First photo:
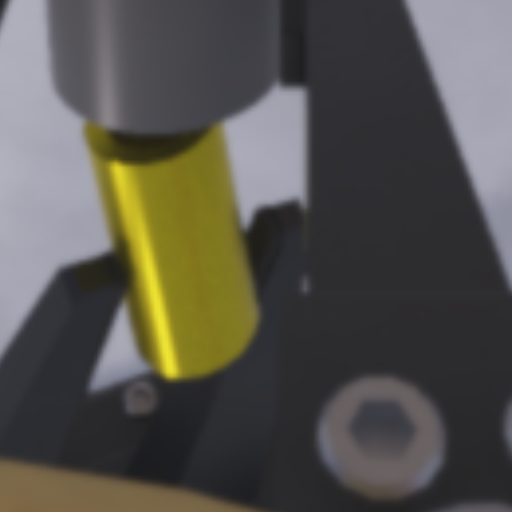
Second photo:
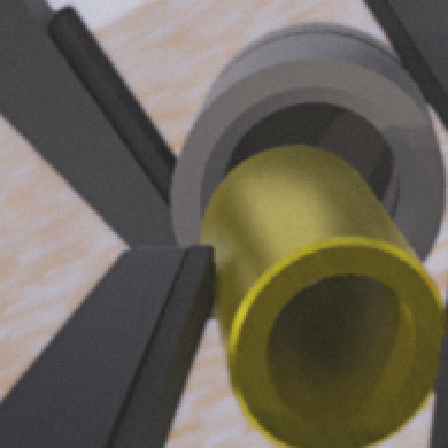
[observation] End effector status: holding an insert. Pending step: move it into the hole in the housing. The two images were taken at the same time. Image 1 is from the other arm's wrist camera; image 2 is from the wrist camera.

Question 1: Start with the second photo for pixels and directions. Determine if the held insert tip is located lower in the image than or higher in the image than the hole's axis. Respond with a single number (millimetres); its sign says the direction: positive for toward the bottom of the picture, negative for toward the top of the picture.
1.3
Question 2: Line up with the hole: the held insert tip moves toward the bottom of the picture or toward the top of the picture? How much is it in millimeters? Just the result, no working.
1.3 mm up
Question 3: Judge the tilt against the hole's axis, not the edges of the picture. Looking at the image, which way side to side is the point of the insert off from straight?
Left
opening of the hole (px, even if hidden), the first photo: (168, 58)
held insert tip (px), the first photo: (152, 115)
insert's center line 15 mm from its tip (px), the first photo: (177, 234)
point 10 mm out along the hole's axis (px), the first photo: (172, 149)
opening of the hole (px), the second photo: (311, 194)
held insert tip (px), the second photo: (290, 232)
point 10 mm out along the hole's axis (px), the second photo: (308, 226)
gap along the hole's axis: 6.4 mm
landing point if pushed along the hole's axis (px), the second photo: (292, 210)
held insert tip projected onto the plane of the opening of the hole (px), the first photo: (149, 56)
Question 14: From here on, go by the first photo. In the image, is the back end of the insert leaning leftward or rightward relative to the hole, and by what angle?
Rightward, 7°
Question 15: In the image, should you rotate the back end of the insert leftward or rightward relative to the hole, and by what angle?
Leftward, 7°
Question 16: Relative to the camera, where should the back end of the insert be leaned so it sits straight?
Toward the camera
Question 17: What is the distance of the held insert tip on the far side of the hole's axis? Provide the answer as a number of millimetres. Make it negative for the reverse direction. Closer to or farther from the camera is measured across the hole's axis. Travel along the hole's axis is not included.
0.6
